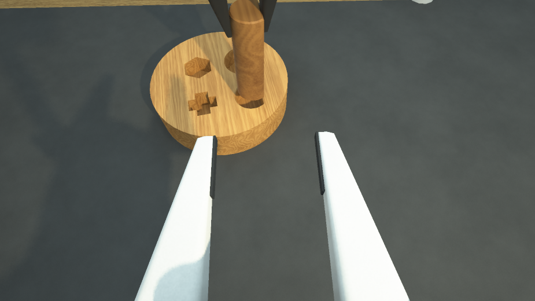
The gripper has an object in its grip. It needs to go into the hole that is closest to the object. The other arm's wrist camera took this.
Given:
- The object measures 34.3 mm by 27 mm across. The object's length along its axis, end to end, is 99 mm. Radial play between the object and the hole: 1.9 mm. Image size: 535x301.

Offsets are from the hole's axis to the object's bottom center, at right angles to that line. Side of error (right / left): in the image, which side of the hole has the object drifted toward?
Right
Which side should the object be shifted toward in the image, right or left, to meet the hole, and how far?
Left, 2.7 mm
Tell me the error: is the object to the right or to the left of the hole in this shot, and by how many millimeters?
To the right, 2.7 millimeters
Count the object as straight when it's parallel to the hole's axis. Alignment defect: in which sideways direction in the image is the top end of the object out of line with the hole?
Right
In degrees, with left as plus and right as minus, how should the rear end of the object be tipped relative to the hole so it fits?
+1.6°
